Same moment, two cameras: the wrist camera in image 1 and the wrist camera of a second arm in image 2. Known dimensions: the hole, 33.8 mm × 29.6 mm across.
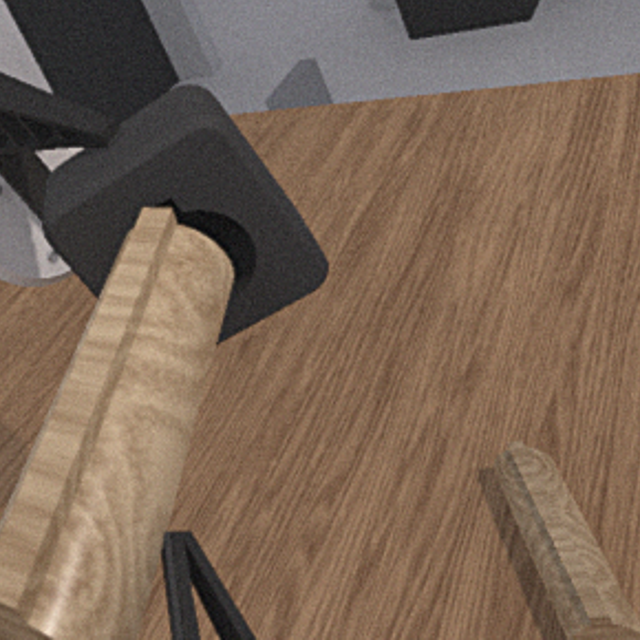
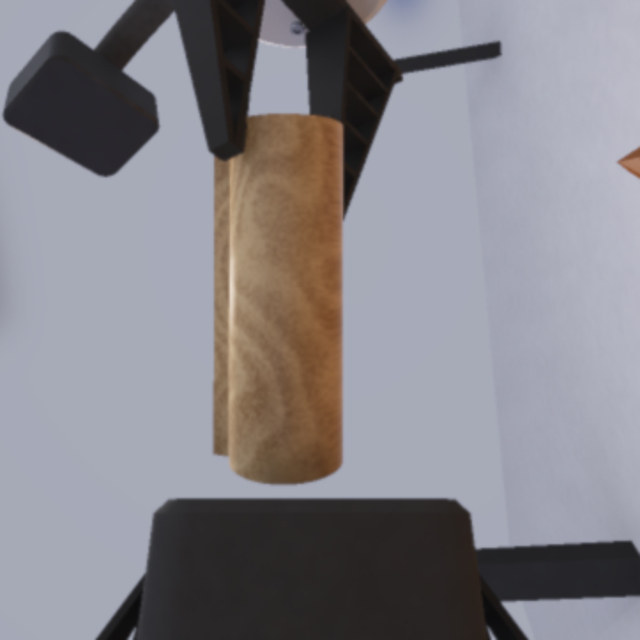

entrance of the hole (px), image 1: (196, 261)
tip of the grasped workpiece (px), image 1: (176, 262)
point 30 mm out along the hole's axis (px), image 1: (220, 349)
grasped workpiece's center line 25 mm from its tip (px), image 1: (144, 355)
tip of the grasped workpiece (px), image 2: (286, 459)
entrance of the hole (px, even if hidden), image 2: (324, 503)
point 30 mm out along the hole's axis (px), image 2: (323, 369)
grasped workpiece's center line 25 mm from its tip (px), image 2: (286, 349)
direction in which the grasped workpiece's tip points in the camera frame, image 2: [0.00, 1.00, -0.01]
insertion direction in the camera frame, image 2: [0.00, 0.88, -0.48]
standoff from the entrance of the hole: 9 mm
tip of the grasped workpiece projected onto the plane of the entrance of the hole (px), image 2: (285, 503)
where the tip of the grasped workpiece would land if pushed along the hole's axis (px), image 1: (171, 240)
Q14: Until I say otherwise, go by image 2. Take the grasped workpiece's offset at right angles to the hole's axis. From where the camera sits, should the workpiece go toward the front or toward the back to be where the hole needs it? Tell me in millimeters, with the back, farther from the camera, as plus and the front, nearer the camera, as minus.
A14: +1 mm
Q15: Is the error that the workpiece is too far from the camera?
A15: No
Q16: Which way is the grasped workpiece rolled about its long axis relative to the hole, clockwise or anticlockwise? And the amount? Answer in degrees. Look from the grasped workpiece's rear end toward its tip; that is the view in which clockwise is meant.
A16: 20 degrees clockwise
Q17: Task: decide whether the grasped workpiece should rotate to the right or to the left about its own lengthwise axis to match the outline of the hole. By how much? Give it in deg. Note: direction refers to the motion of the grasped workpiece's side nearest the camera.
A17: 20 degrees right
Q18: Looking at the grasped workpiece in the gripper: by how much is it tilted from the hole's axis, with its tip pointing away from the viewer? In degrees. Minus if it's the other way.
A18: +28
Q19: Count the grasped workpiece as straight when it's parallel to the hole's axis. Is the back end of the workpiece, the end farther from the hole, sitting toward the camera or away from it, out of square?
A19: Toward the camera
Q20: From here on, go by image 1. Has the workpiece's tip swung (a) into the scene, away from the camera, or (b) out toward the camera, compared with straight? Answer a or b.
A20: b
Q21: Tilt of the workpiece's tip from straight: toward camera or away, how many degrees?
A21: Toward, 11°
